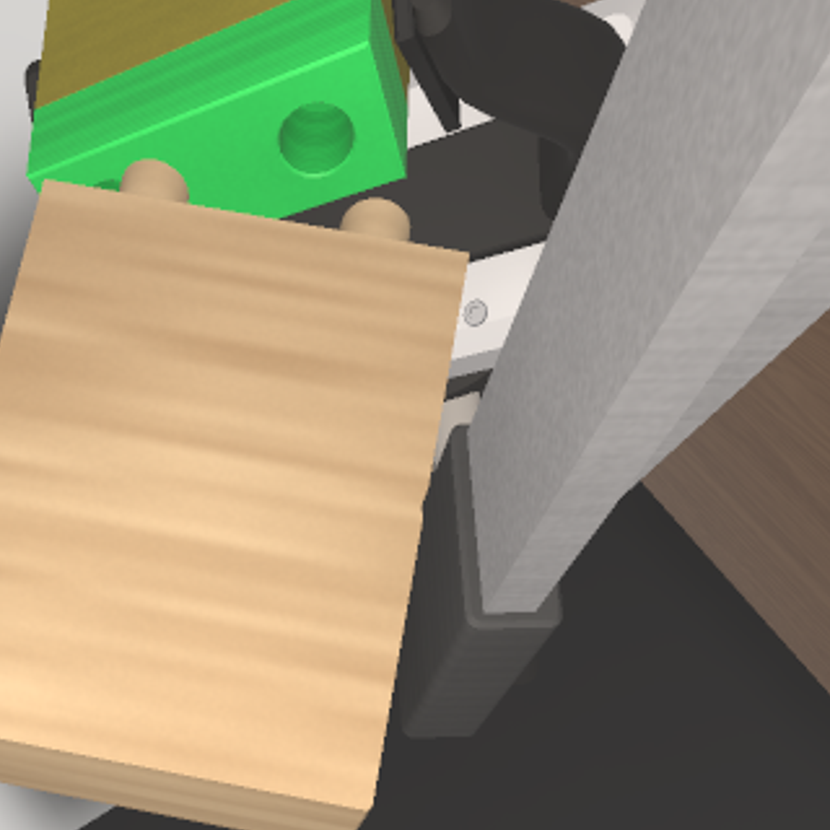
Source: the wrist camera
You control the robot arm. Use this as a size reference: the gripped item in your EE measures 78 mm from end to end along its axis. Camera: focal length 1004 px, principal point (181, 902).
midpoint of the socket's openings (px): (212, 178)
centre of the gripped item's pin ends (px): (265, 206)
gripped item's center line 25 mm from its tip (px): (227, 378)
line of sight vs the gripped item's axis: 44 degrees
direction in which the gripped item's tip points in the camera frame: [0.20, -0.96, 0.19]
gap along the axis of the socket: 7.3 mm
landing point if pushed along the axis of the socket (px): (269, 157)
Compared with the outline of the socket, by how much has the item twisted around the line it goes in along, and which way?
Clockwise, 25°.
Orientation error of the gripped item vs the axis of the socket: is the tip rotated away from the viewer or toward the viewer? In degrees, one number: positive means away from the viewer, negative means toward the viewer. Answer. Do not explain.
-1
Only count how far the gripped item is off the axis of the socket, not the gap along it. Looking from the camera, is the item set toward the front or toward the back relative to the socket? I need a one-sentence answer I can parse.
It is set toward the front.
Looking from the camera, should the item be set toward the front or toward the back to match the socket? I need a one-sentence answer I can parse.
It should be set toward the back.
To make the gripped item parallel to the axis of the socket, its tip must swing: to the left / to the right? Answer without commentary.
left
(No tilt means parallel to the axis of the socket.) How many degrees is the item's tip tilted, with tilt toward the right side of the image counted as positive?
7°
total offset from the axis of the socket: 7.9 mm
